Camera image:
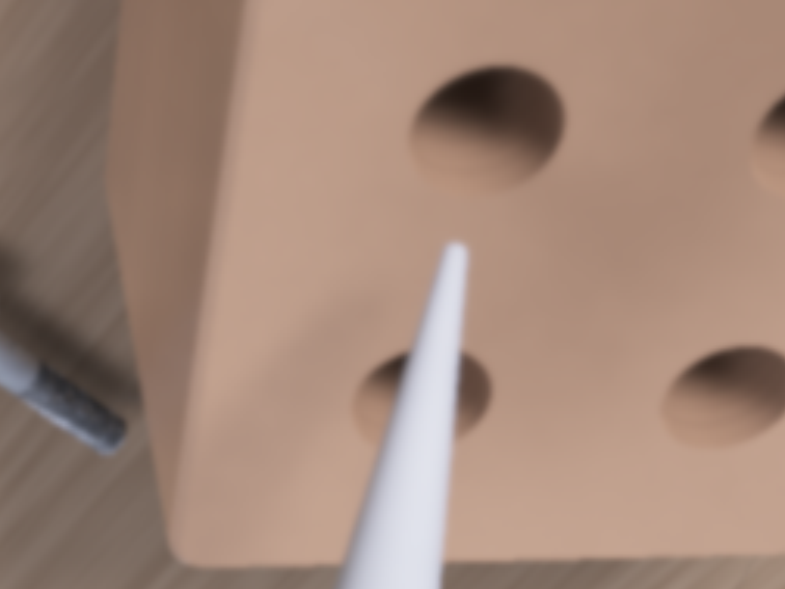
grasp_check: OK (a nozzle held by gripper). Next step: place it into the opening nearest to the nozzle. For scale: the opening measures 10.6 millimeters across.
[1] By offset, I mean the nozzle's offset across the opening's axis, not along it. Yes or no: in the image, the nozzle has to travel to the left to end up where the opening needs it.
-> No
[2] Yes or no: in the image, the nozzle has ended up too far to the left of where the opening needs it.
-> Yes
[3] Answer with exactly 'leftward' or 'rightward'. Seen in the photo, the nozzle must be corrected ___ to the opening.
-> rightward
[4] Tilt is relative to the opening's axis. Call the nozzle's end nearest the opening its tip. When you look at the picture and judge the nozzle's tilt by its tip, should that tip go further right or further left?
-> The tip should go further left.
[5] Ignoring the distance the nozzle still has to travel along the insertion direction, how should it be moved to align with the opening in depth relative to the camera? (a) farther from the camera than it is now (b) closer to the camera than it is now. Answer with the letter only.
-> b
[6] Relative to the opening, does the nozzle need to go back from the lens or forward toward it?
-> Forward toward the lens, 1.8 mm.
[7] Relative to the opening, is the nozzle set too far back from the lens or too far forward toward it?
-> Too far back from the lens, 1.8 mm.
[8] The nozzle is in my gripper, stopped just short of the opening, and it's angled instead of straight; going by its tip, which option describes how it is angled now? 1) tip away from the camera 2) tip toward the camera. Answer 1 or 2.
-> 2
